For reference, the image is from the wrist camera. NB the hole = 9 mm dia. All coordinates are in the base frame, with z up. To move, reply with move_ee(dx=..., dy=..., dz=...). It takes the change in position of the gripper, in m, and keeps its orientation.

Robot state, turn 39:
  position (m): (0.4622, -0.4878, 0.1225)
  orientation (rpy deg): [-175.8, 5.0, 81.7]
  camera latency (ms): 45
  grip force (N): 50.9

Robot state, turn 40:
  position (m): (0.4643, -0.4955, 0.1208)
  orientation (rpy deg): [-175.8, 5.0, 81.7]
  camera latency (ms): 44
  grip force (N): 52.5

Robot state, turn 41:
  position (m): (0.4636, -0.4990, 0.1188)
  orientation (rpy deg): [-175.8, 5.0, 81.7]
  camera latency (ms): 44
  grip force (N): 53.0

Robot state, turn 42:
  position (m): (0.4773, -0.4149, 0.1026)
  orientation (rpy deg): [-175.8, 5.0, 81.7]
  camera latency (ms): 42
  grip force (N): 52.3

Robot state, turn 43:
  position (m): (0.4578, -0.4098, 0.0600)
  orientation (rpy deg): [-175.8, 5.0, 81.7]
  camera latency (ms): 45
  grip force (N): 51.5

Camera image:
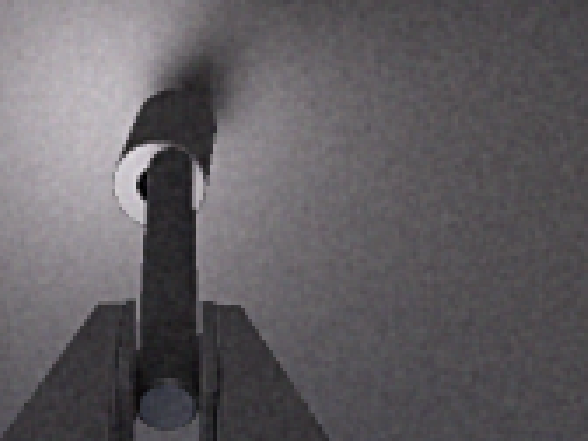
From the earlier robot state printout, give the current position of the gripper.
(0.4578, -0.4098, 0.0600)
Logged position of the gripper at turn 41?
(0.4636, -0.4990, 0.1188)
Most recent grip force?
51.5 N
